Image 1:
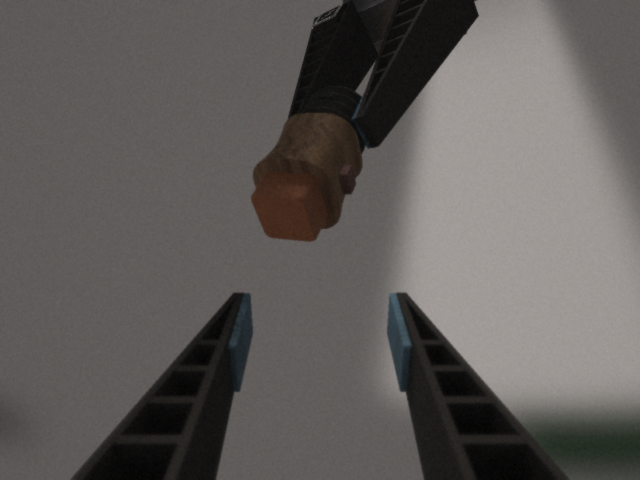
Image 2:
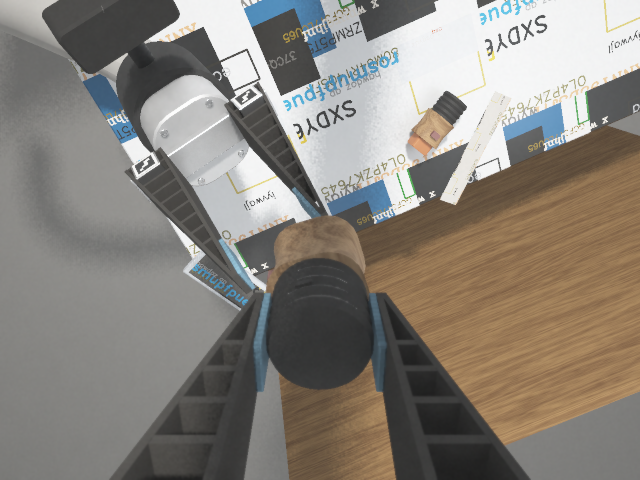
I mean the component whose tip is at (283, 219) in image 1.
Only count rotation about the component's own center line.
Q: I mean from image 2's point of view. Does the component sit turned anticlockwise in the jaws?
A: yes
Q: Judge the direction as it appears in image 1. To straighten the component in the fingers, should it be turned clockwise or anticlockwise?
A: anticlockwise
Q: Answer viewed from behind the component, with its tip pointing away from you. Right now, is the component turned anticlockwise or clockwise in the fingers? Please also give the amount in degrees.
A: 17° anticlockwise
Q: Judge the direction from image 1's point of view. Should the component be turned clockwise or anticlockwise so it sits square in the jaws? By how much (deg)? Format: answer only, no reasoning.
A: 17° anticlockwise
